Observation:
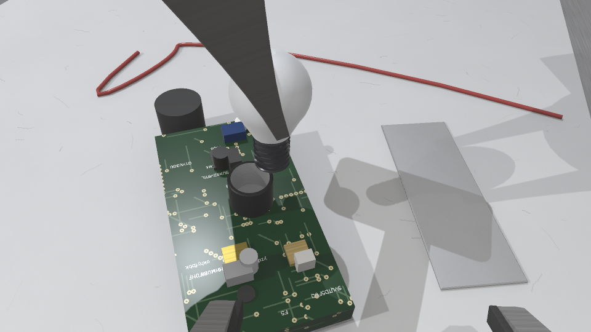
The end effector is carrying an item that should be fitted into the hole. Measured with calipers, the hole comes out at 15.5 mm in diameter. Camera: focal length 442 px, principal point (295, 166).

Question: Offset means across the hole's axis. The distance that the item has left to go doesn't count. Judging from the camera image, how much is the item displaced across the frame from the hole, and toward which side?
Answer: 9 mm toward the right
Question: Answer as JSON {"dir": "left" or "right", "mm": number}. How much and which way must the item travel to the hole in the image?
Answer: {"dir": "left", "mm": 9}
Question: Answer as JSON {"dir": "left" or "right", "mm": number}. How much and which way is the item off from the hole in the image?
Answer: {"dir": "right", "mm": 9}
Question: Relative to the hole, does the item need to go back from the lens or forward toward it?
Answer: Forward toward the lens, 1 mm.
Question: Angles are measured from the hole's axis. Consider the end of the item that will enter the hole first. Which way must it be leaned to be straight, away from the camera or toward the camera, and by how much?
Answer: Away from the camera, 10°
